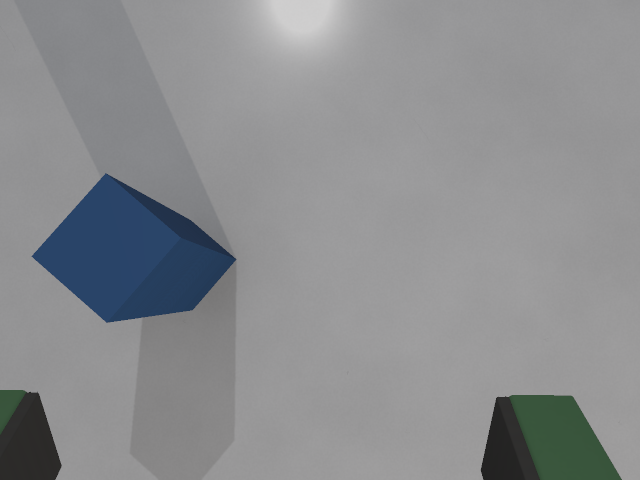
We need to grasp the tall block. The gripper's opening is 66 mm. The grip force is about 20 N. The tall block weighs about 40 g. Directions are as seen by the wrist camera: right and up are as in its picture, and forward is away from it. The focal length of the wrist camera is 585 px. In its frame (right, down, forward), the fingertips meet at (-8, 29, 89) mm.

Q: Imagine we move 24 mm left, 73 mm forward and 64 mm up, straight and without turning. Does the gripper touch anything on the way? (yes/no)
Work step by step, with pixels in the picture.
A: Path of the gripper's tip: (269, 431) to (206, 114)
Height above the table: 119 mm to 52 mm
After 46 mm, a finger hits the tall block at (44, 267).
Answer: yes
